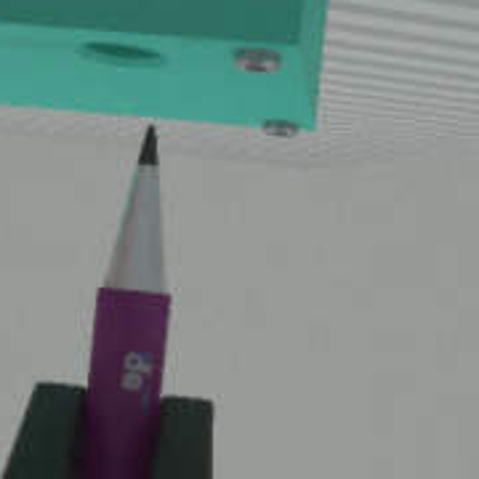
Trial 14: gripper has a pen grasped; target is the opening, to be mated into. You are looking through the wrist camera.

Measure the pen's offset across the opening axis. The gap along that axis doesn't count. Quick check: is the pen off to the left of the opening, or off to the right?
It's off to the right.
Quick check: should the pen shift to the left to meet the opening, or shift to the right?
It should shift to the left.
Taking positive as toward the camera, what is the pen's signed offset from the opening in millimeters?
+2 mm
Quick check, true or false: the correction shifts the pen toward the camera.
False
